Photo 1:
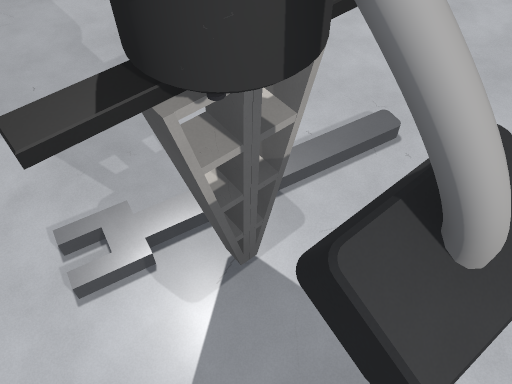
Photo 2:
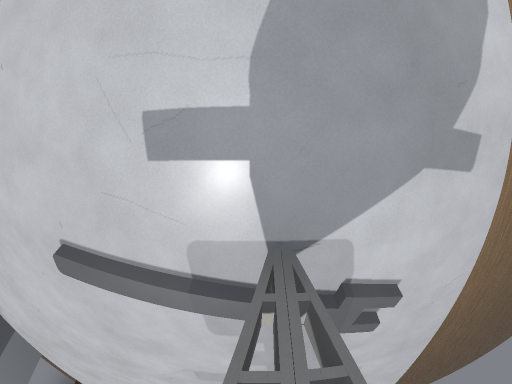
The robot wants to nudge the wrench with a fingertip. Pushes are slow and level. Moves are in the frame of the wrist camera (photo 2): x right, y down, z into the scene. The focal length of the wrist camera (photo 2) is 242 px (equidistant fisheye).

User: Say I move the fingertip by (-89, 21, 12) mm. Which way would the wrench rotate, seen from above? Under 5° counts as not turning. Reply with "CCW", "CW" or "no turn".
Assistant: CCW

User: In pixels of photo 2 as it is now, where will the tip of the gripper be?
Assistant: (114, 281)

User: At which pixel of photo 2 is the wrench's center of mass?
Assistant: (236, 303)

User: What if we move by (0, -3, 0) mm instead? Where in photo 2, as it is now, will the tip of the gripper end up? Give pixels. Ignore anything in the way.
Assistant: (279, 251)

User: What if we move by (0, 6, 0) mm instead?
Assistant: (279, 272)
